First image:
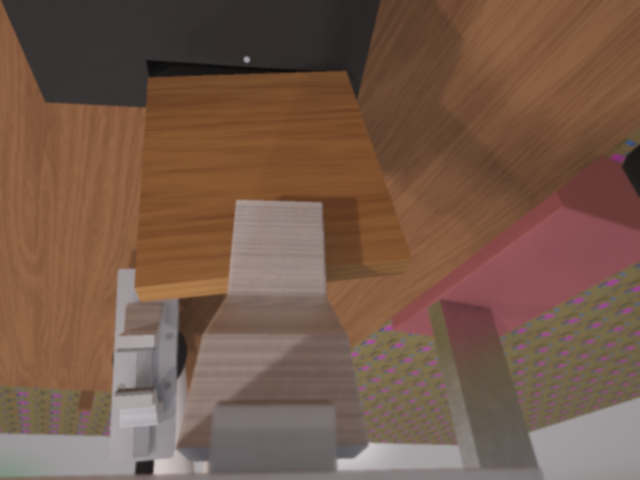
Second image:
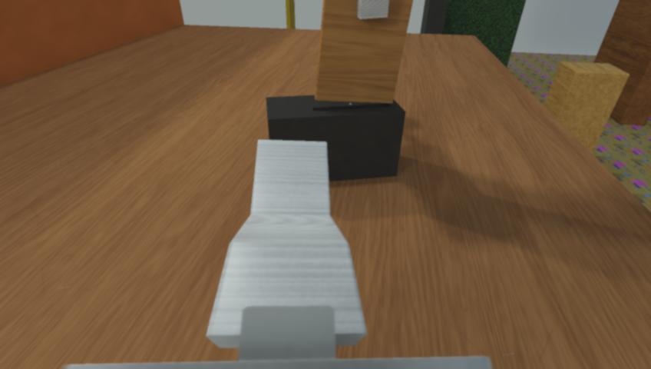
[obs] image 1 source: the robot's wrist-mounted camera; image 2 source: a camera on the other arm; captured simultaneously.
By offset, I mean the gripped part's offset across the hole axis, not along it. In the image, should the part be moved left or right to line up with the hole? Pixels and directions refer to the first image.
Left

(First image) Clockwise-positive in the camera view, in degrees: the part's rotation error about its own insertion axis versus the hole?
-2°

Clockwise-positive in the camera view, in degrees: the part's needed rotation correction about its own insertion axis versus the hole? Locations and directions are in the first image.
2°

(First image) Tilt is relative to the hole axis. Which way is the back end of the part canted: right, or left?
It's canted right.

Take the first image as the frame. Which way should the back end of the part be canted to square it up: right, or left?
It should be canted left.

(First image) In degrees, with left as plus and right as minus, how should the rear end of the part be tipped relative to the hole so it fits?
+6°

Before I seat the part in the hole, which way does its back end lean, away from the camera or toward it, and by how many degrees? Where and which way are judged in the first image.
Toward the camera, by 2 degrees.

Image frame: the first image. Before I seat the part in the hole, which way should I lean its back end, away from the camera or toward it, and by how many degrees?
Away from the camera, by 2 degrees.

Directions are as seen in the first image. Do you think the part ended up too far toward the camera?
Yes

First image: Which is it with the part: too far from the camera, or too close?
Too close to the camera, 1.1 mm.
